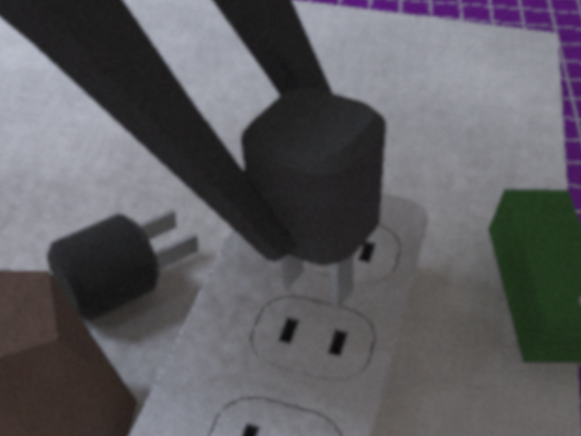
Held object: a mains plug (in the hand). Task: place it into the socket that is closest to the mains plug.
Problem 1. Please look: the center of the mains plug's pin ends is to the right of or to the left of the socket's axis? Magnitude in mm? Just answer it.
0.5 mm left

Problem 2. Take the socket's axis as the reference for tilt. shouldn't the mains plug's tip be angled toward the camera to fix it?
no

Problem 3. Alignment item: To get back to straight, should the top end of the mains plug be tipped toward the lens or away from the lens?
The top end should be tipped 2° toward the lens.

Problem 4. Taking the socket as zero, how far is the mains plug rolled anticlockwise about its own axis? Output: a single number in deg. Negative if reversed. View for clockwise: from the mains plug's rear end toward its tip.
-18

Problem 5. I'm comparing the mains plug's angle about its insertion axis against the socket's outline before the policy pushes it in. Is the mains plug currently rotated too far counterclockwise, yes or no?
No.

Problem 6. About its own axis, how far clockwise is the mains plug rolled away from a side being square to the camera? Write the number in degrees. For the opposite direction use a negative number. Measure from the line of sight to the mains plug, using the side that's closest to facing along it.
+34

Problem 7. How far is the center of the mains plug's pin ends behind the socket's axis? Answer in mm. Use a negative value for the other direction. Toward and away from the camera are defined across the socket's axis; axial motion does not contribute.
-3.5

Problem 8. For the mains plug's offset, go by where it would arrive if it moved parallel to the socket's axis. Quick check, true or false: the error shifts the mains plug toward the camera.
True

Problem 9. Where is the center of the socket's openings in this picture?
(313,336)

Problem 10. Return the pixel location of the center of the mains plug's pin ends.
(317,289)

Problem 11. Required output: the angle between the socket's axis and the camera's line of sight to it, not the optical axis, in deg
40

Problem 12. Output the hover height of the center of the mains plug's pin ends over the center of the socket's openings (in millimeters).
19.9

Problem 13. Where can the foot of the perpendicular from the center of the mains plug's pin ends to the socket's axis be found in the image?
(321,278)

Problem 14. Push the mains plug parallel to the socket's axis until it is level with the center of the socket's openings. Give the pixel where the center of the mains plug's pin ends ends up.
(309,347)
